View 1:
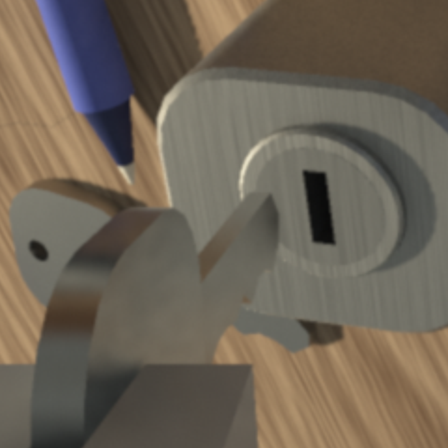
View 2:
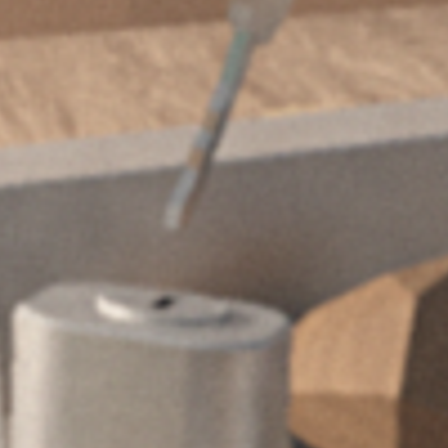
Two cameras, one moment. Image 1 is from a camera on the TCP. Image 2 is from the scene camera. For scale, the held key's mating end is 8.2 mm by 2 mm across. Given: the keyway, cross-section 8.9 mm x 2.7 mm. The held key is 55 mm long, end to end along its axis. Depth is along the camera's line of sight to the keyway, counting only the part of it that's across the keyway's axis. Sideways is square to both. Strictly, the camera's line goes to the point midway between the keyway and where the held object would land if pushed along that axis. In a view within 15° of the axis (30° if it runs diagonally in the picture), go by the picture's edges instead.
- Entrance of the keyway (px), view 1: (319, 207)
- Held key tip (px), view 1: (268, 225)
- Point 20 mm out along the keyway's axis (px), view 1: (229, 327)
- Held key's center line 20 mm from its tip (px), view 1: (216, 298)
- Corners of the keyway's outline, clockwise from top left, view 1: (302, 169), (326, 172), (336, 245), (312, 242)
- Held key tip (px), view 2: (172, 228)
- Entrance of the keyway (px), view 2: (164, 302)
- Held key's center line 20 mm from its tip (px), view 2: (222, 98)
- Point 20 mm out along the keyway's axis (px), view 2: (170, 162)
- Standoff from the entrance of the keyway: 10 mm
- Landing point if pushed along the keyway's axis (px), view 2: (169, 297)
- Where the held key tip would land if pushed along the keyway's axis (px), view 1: (310, 171)
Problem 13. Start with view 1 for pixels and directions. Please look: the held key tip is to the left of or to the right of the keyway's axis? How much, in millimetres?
Left, 3 mm
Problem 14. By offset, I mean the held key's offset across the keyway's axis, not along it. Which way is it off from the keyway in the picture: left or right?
Left
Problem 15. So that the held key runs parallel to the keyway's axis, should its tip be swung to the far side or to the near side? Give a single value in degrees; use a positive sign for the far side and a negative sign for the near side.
-22.2
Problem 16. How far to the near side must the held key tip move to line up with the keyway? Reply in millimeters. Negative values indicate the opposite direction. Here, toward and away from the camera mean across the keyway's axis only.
-3
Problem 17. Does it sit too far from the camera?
No.
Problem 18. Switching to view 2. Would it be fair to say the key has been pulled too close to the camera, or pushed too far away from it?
pushed
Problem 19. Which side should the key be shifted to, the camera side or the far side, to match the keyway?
The camera side, 4 mm.
